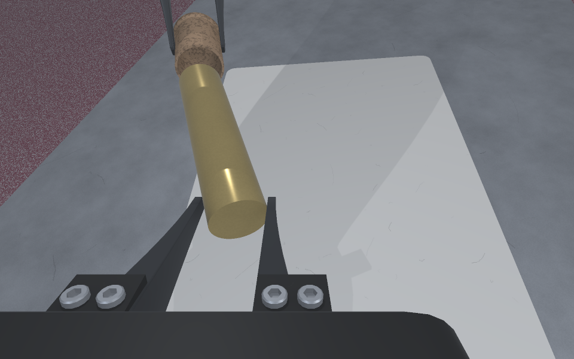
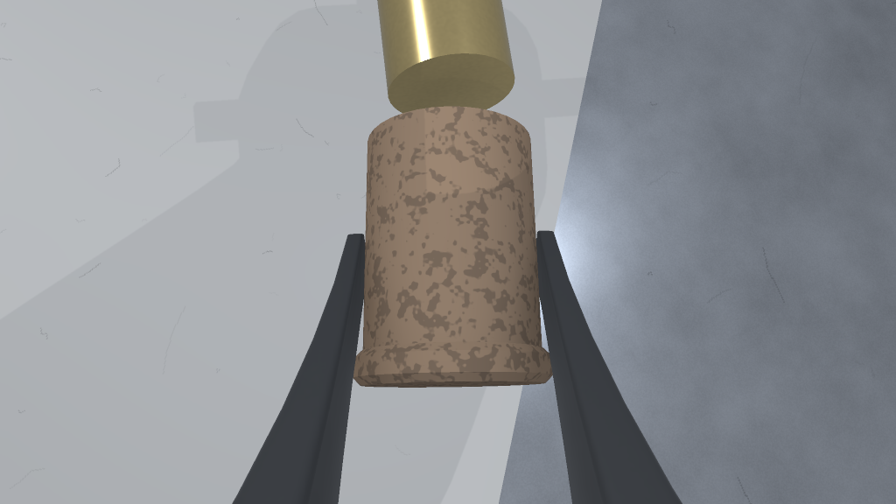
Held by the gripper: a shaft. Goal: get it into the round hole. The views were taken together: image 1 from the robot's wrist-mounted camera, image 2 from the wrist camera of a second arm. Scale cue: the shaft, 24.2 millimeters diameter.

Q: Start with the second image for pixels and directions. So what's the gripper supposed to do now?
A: Swing the shaft's back end 6° right, pivoting on its tip. Move the shaft 2.5 mm closer to the camera. Then guide it straight in.
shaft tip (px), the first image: (200, 83)
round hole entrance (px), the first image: (200, 67)
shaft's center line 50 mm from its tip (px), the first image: (215, 136)
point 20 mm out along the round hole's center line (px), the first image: (201, 86)
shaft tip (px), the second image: (451, 90)
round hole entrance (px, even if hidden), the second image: (449, 146)
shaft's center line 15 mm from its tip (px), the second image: (441, 21)
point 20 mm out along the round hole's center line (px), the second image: (447, 48)
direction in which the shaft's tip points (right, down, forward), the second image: [0.13, 0.97, -0.23]
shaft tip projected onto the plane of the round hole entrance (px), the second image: (452, 152)
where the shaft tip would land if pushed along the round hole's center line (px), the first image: (199, 71)

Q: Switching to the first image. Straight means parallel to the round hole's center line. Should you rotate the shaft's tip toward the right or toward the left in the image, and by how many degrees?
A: Toward the right, 6°

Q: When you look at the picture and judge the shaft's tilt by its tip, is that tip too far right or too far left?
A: The tip is too far left.
